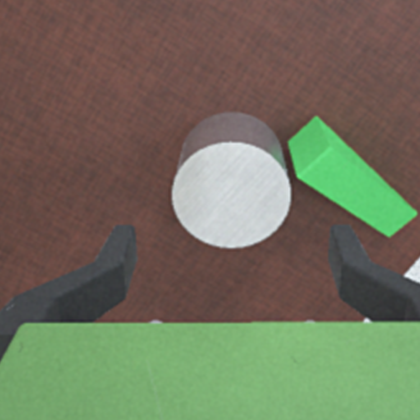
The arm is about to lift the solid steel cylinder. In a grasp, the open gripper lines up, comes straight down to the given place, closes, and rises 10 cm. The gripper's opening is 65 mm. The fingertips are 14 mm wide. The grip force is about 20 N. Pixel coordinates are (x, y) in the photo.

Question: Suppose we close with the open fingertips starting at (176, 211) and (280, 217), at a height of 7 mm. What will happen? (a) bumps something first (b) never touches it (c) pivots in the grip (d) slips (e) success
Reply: d
